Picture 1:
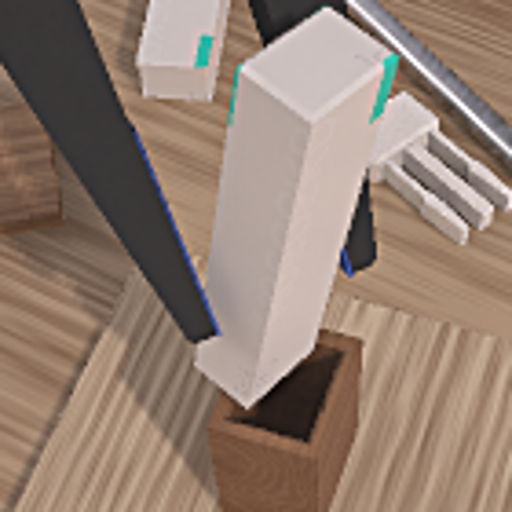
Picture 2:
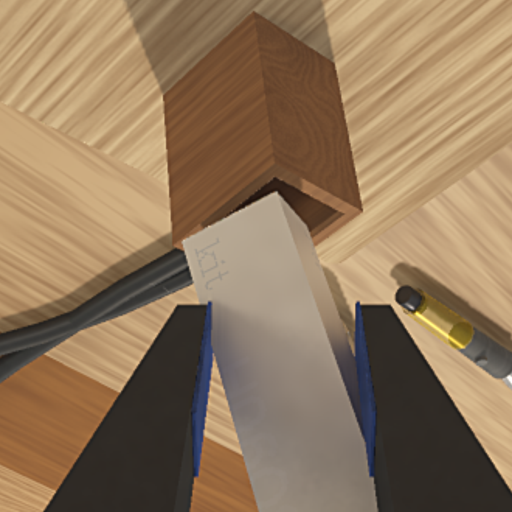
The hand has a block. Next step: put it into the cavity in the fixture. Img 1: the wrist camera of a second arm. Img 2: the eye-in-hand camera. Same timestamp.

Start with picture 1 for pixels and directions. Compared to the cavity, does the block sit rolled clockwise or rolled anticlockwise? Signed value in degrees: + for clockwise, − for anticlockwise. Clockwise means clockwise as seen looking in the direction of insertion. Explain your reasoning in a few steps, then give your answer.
Across its tip, its midline runs from (230, 341) to (277, 378)
Matched to the cavity, that would run from (224, 349) to (282, 370)
So it's rolled about 21° clockwise
=> 21
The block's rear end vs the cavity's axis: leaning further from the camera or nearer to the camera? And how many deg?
further, 1°
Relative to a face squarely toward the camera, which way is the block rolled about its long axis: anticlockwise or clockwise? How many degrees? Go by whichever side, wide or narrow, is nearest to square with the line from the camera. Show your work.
Across its tip, its midline runs from (230, 341) to (277, 378)
Square to the camera, that would run from (223, 353) to (284, 366)
So it's rolled about 31° clockwise
=> clockwise, 31°
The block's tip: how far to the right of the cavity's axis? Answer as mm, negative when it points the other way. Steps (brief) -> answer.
Tip at (253, 359), cavity at (286, 382)
Gap along the axis ≈ 3.9 mm
Pushed straight in, it lands at (254, 370)
Its miss has a component of 30.8 px to the left
Scale that way ≈ 5.12 px/mm
Offset = 30.8 / 5.12 = 6.0 mm
=> -6.0
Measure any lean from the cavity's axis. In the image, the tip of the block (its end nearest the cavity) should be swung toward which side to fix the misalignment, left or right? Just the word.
right
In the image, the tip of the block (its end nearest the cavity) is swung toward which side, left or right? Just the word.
left
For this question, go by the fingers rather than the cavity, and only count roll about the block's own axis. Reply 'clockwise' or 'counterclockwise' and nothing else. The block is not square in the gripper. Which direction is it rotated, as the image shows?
counterclockwise
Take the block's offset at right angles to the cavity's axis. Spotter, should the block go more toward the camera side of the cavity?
Yes
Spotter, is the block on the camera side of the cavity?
No
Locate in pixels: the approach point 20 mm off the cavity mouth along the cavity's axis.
(283, 325)
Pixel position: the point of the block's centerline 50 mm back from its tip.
(293, 182)
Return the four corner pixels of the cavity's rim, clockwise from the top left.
(266, 326), (343, 348), (307, 441), (227, 417)
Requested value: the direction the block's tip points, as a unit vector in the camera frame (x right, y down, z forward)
[-0.16, 0.49, 0.86]
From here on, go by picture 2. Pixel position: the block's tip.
(244, 230)
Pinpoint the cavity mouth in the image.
(267, 228)
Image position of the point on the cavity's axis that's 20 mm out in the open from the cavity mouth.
(278, 317)
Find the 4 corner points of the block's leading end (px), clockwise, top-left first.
(186, 237), (273, 192), (300, 222), (217, 265)
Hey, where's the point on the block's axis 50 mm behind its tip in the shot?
(324, 478)
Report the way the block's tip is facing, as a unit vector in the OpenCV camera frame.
[-0.27, -0.81, 0.52]
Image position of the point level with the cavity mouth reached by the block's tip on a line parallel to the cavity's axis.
(242, 213)
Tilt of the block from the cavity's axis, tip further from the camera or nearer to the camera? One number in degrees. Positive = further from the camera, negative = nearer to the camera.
-3
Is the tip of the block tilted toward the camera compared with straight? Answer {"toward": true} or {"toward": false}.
{"toward": true}
